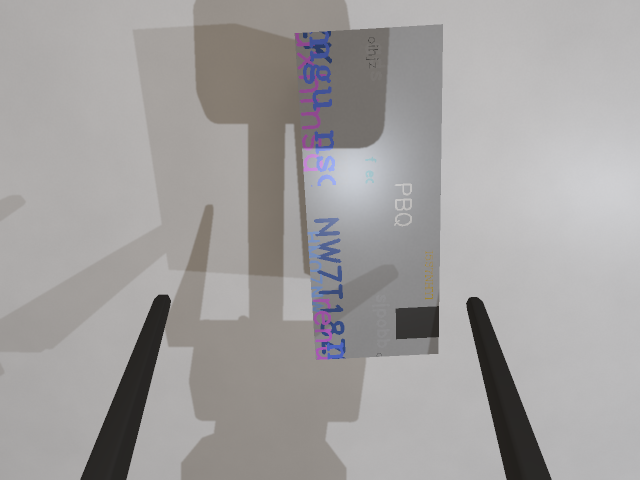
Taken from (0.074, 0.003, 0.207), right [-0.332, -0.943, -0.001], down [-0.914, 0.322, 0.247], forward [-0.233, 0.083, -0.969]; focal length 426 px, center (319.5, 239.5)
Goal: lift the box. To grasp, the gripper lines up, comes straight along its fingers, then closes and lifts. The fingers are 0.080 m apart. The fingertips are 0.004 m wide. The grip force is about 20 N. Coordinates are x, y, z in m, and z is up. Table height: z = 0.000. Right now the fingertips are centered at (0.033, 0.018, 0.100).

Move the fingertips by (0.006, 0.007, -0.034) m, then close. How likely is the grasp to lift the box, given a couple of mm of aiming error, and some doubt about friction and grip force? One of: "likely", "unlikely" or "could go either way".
unlikely
